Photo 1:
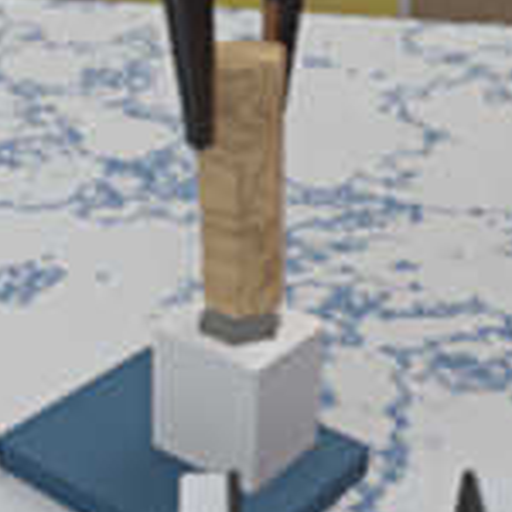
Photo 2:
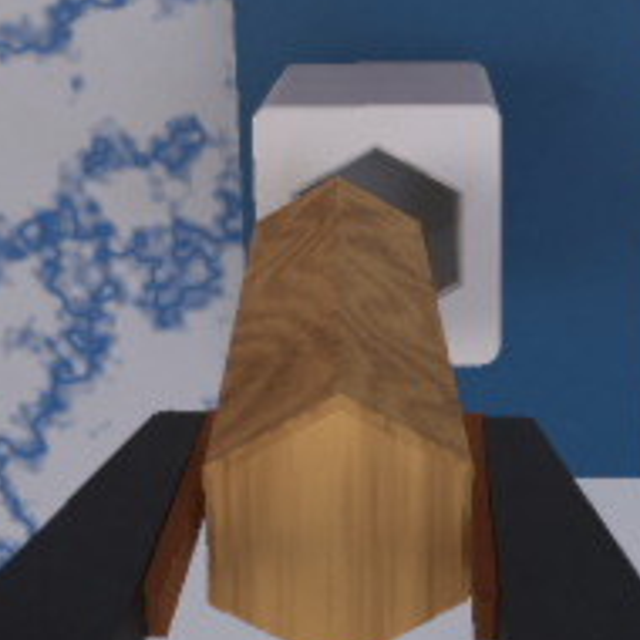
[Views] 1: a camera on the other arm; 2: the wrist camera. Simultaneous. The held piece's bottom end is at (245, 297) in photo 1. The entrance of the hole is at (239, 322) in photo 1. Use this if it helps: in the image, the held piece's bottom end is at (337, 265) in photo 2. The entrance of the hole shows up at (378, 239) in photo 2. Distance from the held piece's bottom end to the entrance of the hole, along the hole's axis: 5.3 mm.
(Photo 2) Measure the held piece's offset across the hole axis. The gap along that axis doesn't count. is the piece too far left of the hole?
yes
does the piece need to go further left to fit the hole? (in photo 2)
no
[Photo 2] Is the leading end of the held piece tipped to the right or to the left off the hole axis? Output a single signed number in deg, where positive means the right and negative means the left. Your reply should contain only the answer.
-4
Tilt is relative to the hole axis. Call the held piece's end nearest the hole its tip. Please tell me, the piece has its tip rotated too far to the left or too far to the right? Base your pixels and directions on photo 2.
Too far to the left.
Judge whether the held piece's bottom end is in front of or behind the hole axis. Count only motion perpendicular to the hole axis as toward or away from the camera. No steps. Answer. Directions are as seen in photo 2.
Behind
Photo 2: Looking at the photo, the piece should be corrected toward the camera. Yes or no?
Yes
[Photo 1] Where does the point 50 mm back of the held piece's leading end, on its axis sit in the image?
(241, 141)
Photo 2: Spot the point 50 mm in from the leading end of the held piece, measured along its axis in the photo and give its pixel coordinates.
(338, 413)
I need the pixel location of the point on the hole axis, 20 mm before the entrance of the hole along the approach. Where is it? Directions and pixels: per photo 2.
(373, 281)
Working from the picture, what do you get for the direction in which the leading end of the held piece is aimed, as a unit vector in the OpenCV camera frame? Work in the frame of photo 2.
[-0.05, -0.26, 0.96]
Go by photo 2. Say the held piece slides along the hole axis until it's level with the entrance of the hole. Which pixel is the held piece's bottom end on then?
(339, 254)
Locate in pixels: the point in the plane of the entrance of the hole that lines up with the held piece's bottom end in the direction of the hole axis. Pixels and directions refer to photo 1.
(244, 312)
